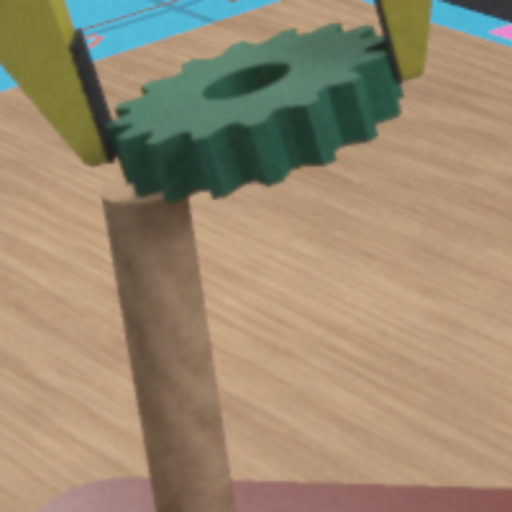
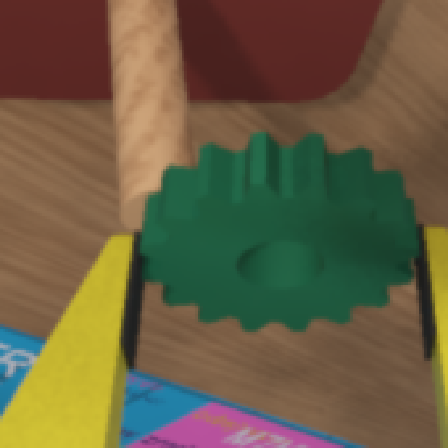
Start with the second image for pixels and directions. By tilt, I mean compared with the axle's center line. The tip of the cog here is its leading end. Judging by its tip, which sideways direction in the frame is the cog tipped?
Right

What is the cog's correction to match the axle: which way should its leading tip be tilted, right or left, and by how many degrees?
Left, 10 degrees

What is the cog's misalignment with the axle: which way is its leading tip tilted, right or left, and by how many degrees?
Right, 10 degrees

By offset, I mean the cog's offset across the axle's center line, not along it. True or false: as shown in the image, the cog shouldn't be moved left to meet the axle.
False
